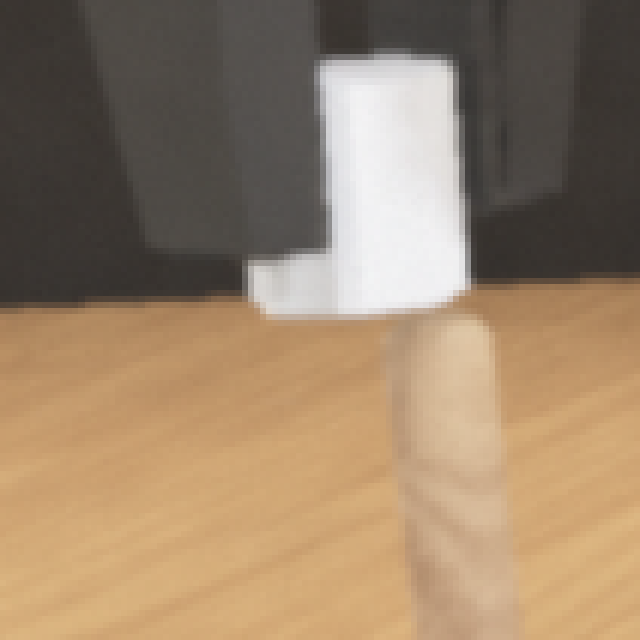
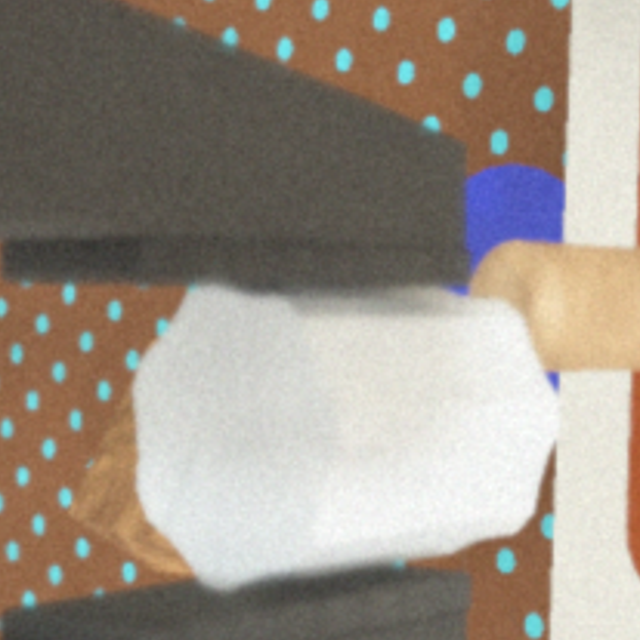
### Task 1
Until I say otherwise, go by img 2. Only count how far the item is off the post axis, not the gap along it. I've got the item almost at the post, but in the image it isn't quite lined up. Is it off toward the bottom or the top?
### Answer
bottom
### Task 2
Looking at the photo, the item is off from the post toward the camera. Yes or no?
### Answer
No
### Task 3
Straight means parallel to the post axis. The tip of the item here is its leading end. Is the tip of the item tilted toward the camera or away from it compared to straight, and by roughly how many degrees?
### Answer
Away from the camera, 3.4°
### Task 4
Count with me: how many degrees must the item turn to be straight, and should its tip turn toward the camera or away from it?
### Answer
3.4 degrees, toward the camera.
